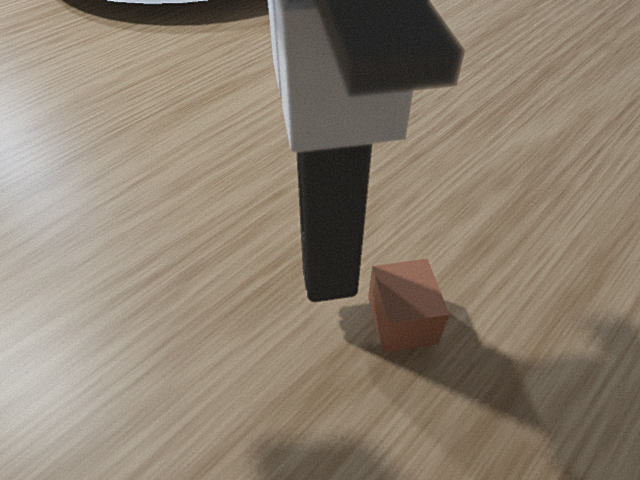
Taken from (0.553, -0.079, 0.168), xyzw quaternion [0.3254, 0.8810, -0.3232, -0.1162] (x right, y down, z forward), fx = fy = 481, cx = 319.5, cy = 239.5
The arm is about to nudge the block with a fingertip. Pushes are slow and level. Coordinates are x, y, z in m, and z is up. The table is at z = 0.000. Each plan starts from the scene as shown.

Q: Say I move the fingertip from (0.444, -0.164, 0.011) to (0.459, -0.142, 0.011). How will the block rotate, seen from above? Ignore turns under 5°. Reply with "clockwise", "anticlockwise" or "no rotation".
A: no rotation

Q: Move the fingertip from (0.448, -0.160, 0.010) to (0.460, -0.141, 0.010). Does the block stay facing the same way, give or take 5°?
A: Yes.
